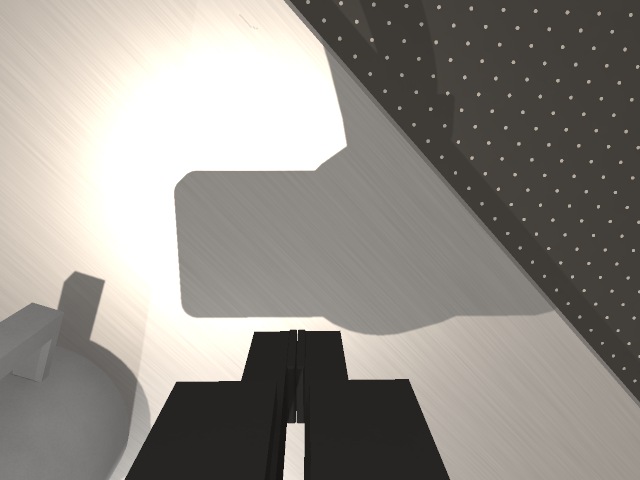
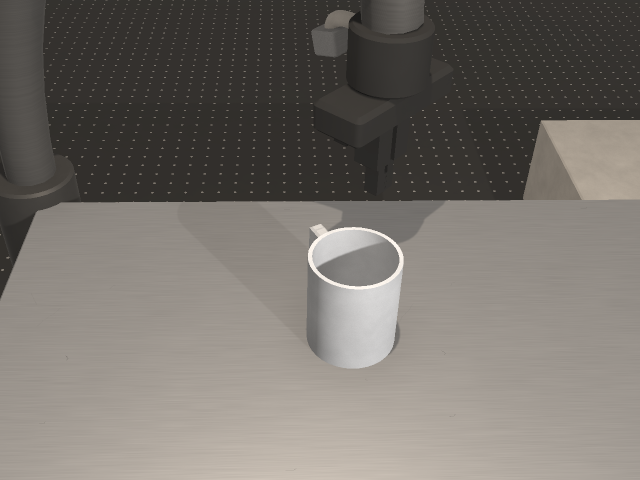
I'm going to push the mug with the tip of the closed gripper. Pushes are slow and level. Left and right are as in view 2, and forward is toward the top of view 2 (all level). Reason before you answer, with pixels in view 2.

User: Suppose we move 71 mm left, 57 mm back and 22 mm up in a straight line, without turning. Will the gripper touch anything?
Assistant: Path of the gripper's tip: [377, 188] to [303, 204]
Height above the table: 66 mm to 88 mm
Nothing is in the way.
Answer: No
